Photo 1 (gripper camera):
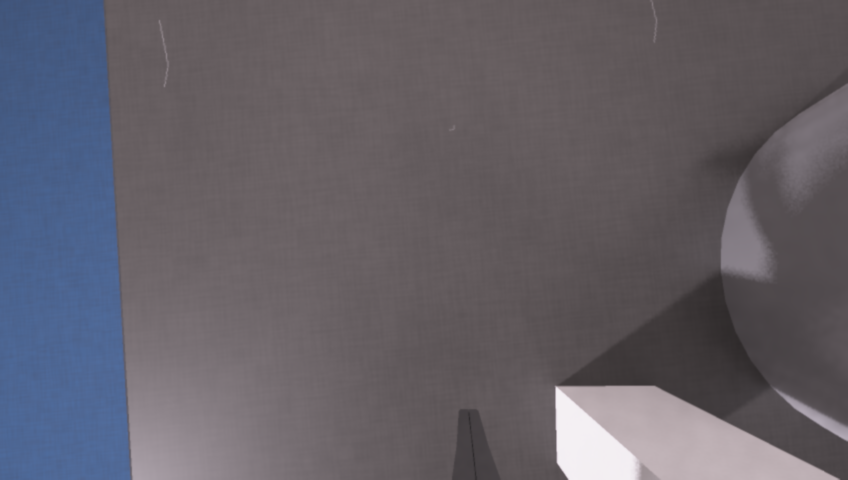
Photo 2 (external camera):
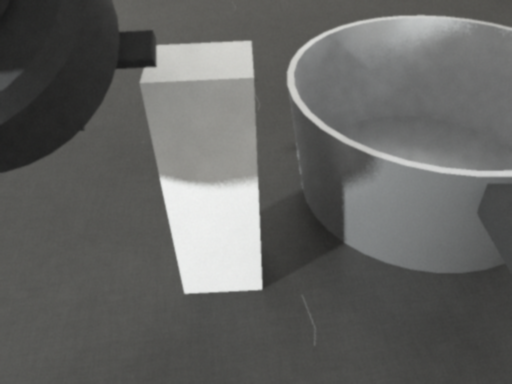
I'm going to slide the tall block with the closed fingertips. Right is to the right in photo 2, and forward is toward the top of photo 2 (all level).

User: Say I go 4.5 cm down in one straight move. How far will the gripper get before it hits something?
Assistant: About 1.3 cm
